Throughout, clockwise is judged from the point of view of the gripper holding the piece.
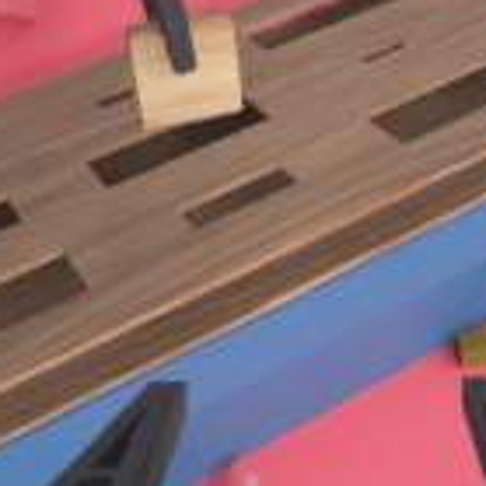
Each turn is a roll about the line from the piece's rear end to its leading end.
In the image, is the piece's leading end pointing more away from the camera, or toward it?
Away
